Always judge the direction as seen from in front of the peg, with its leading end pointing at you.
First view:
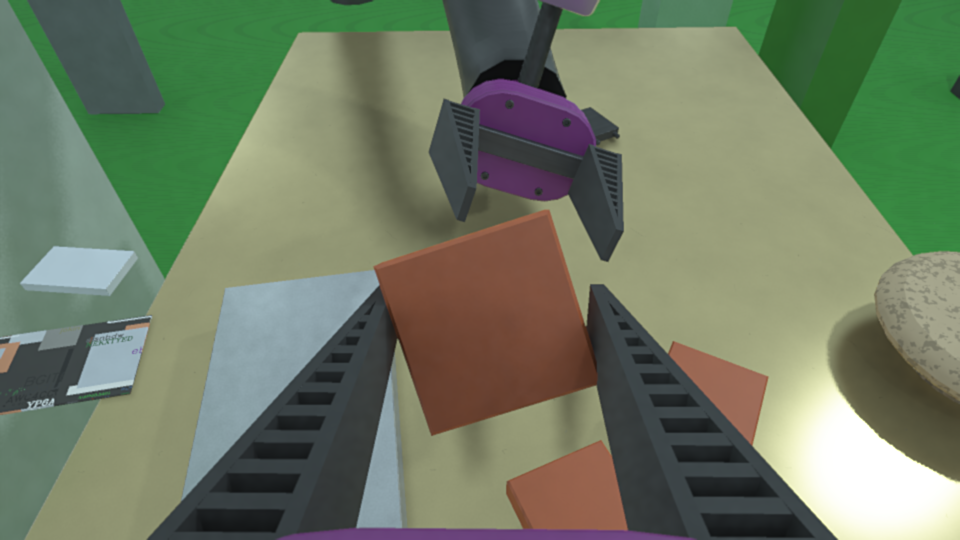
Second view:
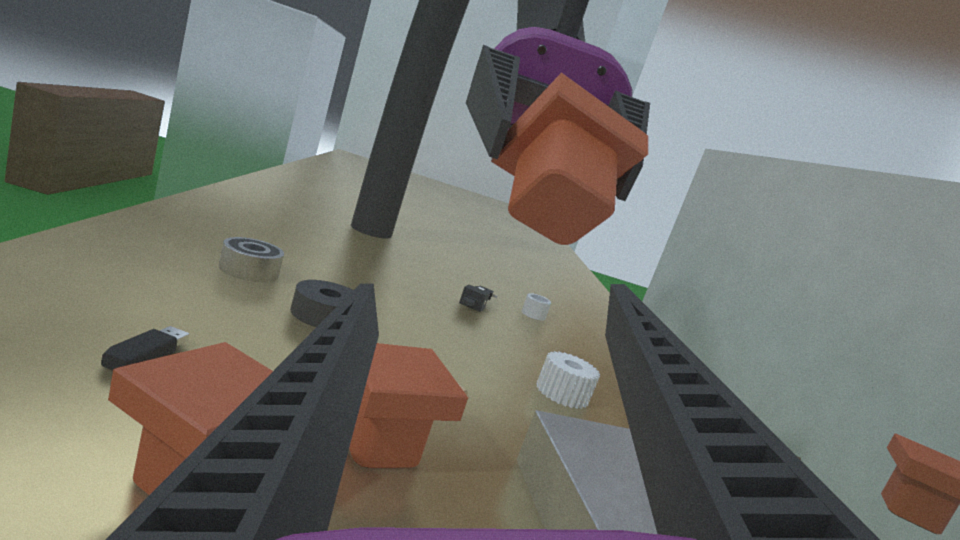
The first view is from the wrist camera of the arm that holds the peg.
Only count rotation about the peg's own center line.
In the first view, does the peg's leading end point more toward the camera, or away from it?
Away
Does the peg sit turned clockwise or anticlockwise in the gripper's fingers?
Clockwise
